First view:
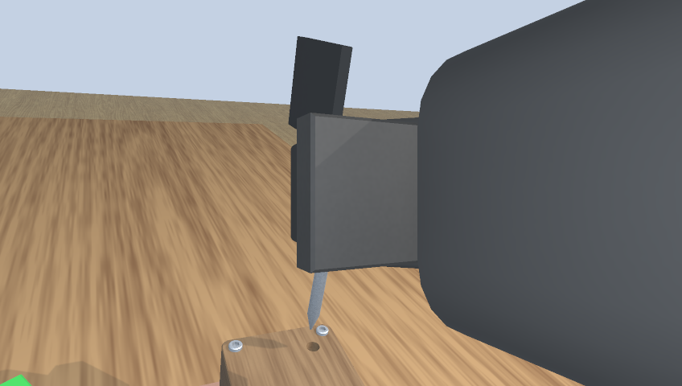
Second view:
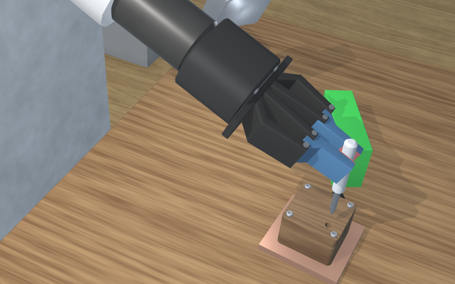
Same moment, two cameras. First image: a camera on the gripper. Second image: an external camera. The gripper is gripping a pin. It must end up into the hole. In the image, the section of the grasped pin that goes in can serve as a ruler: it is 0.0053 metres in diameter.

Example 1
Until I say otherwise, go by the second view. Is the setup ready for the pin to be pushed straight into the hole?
No. Shift the pin 3 mm to the near side. Then push it straight in.
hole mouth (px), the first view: (312, 346)
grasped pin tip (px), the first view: (310, 329)
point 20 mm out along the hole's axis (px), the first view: (318, 309)
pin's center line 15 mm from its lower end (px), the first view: (316, 300)
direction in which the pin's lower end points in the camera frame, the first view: [-0.18, 0.92, 0.34]
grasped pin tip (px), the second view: (331, 214)
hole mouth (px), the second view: (328, 225)
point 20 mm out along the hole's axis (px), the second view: (332, 209)
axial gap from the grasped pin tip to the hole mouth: 11 mm
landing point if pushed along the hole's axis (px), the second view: (328, 222)
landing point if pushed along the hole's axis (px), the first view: (307, 348)
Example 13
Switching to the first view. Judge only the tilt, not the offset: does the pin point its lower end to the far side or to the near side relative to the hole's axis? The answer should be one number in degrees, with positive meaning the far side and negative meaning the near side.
-1
